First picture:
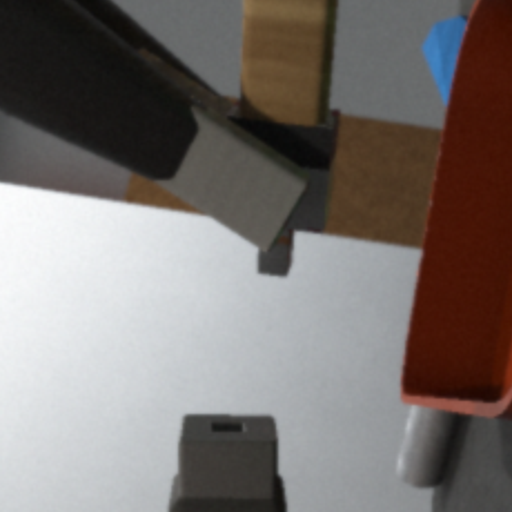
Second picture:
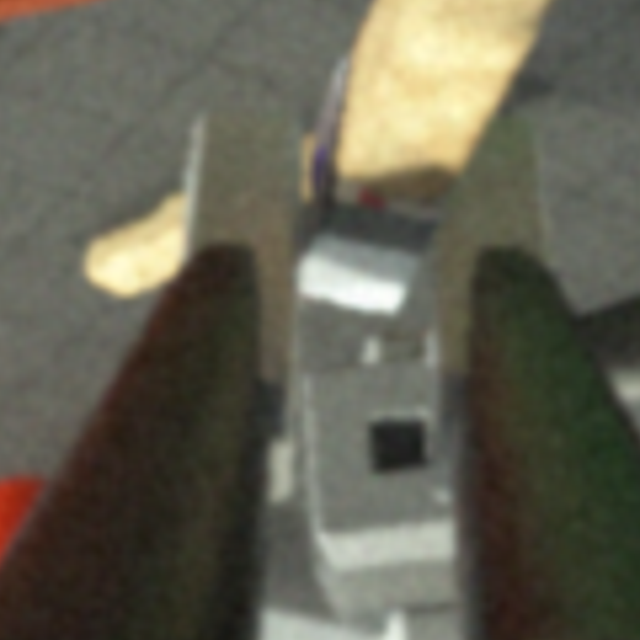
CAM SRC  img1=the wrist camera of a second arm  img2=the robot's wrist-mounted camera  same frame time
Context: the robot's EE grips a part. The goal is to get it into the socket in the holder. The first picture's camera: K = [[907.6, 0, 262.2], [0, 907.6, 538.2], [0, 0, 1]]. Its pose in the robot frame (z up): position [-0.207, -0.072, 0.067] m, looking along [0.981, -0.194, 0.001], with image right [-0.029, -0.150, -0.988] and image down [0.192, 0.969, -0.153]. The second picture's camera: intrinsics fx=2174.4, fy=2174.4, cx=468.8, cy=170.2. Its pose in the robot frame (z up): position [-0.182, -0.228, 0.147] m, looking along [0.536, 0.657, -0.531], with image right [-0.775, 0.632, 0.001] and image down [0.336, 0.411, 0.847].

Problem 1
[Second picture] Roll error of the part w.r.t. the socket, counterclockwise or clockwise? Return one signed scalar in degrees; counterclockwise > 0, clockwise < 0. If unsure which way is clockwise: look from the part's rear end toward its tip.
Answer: -12

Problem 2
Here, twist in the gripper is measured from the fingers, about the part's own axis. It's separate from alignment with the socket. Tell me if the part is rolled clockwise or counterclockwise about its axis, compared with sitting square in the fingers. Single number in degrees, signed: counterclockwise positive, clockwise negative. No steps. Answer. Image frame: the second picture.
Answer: -6

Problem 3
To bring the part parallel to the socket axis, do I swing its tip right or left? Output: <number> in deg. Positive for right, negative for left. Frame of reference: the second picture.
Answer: 20

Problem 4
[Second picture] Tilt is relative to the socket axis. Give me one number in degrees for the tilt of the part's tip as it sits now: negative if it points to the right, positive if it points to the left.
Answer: +20°

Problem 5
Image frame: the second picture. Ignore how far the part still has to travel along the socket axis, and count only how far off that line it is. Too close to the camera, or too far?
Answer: Too far.
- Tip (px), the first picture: [274, 268]
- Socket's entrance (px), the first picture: [228, 427]
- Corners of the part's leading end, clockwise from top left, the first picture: [262, 259], [292, 264], [287, 278], [256, 273]
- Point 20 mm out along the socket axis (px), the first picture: [228, 286]
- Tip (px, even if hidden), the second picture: [330, 260]
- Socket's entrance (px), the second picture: [399, 442]
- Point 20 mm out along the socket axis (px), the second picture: [368, 352]
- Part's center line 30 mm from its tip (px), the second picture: [440, 40]
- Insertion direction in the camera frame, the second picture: [0.08, 0.42, 0.90]
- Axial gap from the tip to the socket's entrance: 22.1 mm
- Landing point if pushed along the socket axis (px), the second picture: [368, 368]
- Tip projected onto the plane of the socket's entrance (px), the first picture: [271, 423]
